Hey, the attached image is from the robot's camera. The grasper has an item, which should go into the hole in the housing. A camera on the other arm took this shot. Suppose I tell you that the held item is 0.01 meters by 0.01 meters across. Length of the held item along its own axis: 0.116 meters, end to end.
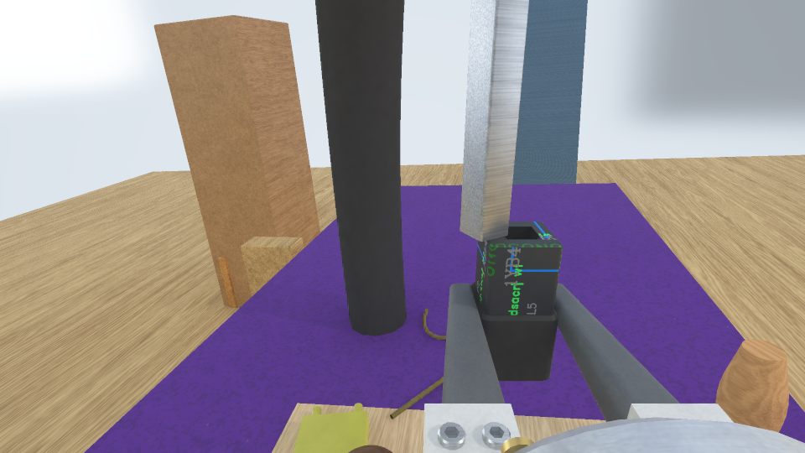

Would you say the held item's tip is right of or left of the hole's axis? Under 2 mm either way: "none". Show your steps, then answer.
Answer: Tip at [483, 232], hole at [518, 232]
Gap along the axis ≈ 0.1 mm
Pushed straight in, it lands at [483, 233]
Its miss has a component of 34.7 px left
Scale that way ≈ 3.59 px/mm
Offset = 34.7 / 3.59 = 9.7 mm
So: Left
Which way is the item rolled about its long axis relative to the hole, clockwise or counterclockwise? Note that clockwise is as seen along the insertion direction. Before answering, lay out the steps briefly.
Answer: Across its tip, its midline runs from [469, 235] to [497, 229]
Matched to the hole, that would run from [465, 232] to [501, 232]
So it's rolled about 29° counterclockwise
So: Counterclockwise
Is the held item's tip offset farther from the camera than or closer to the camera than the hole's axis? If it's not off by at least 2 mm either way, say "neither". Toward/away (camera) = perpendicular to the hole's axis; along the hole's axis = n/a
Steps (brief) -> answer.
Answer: Tip at [483, 232], hole at [518, 232]
Gap along the axis ≈ 0.1 mm
Pushed straight in, it lands at [483, 233]
Its miss has a component of 3.5 px closer to the camera
Scale that way ≈ 1.25 px/mm
Offset = 3.5 / 1.25 = 2.8 mm
So: Closer
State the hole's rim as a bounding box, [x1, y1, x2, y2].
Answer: [496, 226, 541, 239]
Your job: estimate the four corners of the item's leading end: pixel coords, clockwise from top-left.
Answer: [458, 230], [485, 224], [508, 235], [480, 241]
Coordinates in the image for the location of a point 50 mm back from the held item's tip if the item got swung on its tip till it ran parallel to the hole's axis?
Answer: [496, 42]
